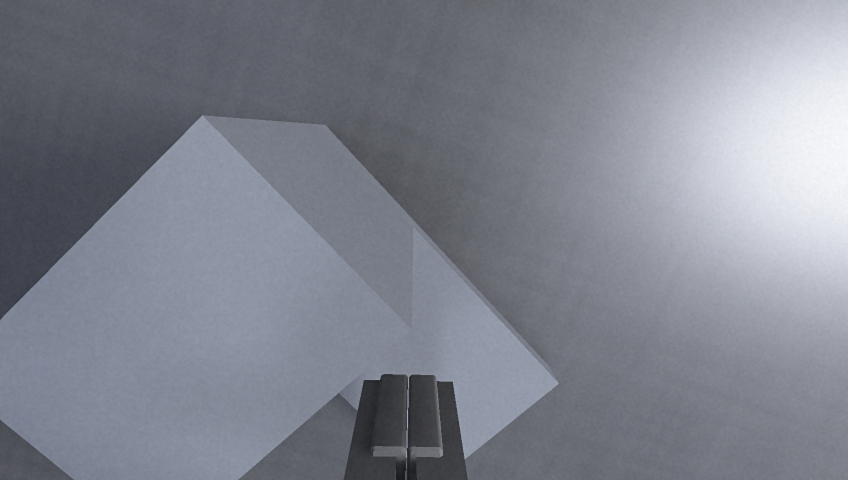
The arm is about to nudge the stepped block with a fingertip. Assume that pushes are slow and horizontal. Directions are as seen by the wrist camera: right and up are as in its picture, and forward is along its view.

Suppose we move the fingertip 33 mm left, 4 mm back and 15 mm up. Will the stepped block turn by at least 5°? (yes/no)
yes

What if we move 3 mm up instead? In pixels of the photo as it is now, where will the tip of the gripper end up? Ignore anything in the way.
(407, 411)

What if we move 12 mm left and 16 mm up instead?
(350, 351)

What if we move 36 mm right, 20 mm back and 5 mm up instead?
(609, 439)
